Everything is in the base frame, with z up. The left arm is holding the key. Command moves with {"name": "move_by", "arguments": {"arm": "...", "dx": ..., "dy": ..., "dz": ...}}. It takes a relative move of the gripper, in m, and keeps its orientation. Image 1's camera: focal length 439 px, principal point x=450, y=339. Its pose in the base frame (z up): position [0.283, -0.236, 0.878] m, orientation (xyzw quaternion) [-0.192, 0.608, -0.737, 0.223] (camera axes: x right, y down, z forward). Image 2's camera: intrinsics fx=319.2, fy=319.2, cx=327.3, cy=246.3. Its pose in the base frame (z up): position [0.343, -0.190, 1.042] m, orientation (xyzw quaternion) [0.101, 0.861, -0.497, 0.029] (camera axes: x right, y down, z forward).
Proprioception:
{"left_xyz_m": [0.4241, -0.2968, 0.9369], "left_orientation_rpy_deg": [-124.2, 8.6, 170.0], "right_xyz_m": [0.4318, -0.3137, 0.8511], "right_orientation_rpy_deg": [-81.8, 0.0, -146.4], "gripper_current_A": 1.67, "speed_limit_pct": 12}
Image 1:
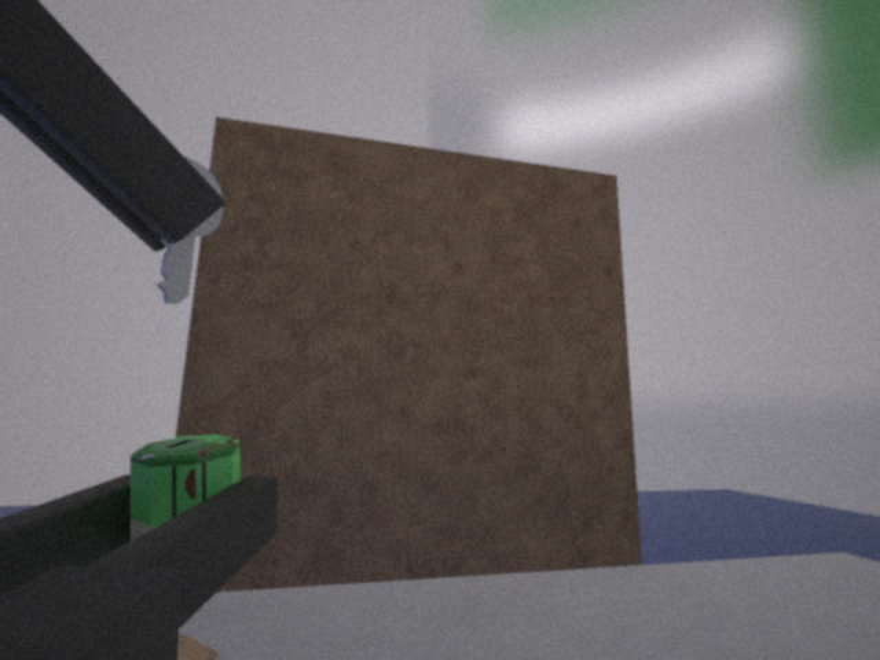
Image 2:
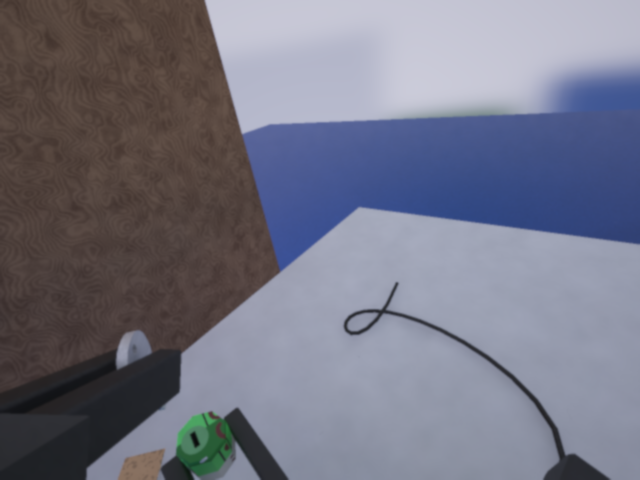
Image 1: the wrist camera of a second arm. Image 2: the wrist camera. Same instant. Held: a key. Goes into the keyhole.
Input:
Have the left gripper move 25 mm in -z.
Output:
{"name": "move_by", "arguments": {"arm": "left", "dx": 0.0000, "dy": 0.0000, "dz": -0.0250}}

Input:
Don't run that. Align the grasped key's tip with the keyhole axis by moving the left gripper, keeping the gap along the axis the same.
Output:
{"name": "move_by", "arguments": {"arm": "left", "dx": -0.0028, "dy": -0.0010, "dz": -0.0001}}
